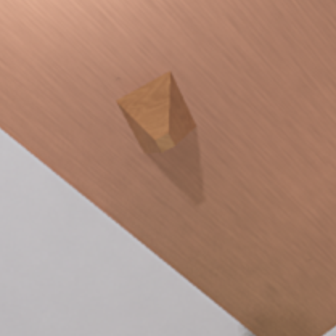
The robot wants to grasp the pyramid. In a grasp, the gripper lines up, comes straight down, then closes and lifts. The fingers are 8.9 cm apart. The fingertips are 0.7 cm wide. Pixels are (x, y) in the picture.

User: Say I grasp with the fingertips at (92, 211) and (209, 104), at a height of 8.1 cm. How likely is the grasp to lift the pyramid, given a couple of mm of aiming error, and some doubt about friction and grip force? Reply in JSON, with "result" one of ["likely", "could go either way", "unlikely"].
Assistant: {"result": "could go either way"}
